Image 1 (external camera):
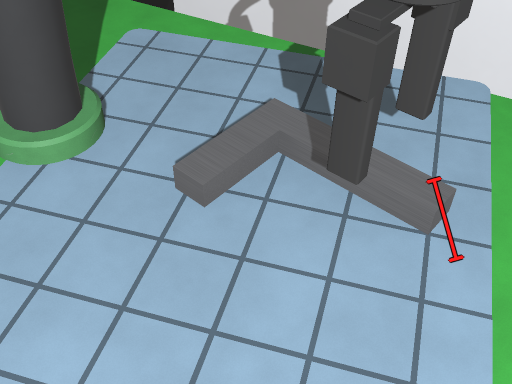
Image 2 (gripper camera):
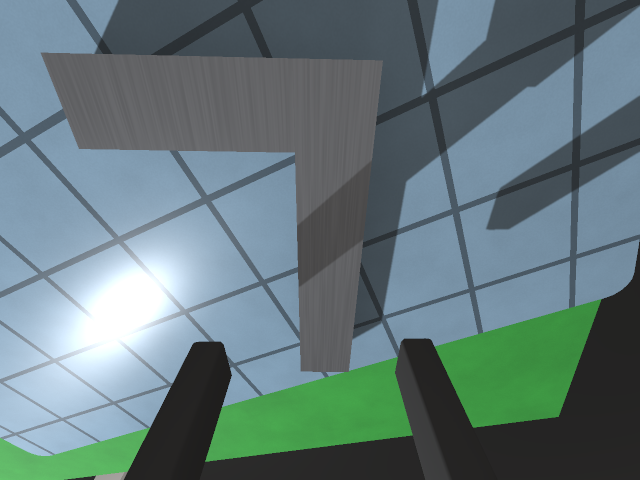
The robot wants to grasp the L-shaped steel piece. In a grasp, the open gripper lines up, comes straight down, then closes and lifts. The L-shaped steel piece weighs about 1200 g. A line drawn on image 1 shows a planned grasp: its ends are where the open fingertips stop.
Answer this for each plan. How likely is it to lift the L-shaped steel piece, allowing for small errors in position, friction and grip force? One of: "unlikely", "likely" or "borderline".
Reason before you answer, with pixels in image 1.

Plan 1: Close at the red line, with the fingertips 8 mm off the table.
Open fingertips: (456, 258) and (434, 180)
Way in: clear.
The fingers overlap it by 13 mm from their tips.
They meet a corner or a slope.
That's too steep for friction to hold.
Answer: unlikely
